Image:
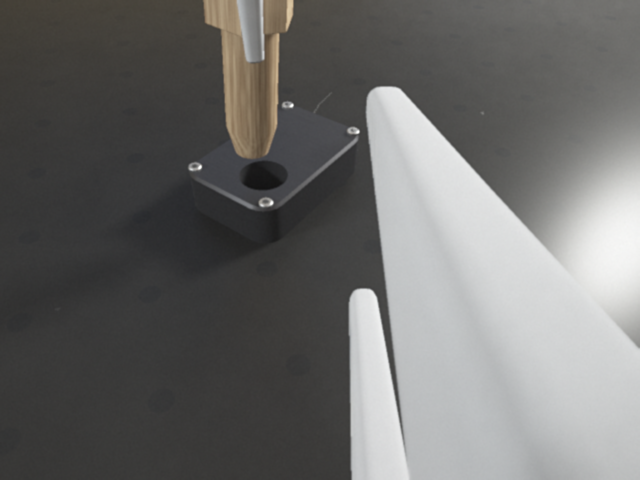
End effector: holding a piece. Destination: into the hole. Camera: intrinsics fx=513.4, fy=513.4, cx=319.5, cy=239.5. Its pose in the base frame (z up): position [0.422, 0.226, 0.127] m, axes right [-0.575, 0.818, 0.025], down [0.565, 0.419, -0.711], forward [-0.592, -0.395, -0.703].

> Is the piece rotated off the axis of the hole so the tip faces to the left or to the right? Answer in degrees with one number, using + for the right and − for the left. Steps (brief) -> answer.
Tip at (252, 149)
30 mm back along its center line: (251, 92)
If it were straight, that would be at (247, 93)
The difference has a component of 3.8 px to the right
At about 2.25 px/mm, that's 3.8 / 2.25 = 1.7 mm
Its tail end leans asin(1.7 / 30) = 3° that way, so its tip points to the left
Answer: -3

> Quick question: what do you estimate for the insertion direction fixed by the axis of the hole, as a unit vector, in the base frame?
[0.00, 0.00, -1.00]

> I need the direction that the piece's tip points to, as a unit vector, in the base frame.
[0.05, -0.03, -1.00]

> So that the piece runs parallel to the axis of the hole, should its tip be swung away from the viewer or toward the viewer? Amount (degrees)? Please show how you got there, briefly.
If it were straight, the piece would be seen about 55° from end-on
It's seen about 56° from end-on
Its tail end leans 56 - 55 = 1° away from the viewer, so its tip points toward the viewer
Answer: 1° away

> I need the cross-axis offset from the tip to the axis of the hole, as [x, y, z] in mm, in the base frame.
[-4.9, 2.0, 0.0]

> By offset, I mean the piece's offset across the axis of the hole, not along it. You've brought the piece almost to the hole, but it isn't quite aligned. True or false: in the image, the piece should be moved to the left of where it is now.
False

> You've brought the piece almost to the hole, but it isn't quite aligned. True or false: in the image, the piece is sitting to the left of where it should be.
True

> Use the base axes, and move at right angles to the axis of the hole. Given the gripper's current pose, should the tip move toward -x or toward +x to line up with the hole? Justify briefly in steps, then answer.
Move to the right ≈ 4.8 mm, along [-0.68, 0.74, 0.00]
Move away from the viewer ≈ 2.3 mm, along [-0.74, -0.68, 0.00]
x: 4.8 × -0.68 + 2.3 × -0.74 = -5.0 mm
Answer: -x

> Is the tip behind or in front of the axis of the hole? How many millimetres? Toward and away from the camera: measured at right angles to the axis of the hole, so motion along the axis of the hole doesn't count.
2.3 mm in front
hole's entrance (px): (263, 175)
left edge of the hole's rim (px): (238, 176)
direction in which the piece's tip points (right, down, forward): [-0.08, 0.73, 0.68]
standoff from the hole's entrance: 17.7 mm
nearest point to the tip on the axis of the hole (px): (261, 146)
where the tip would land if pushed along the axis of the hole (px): (254, 178)
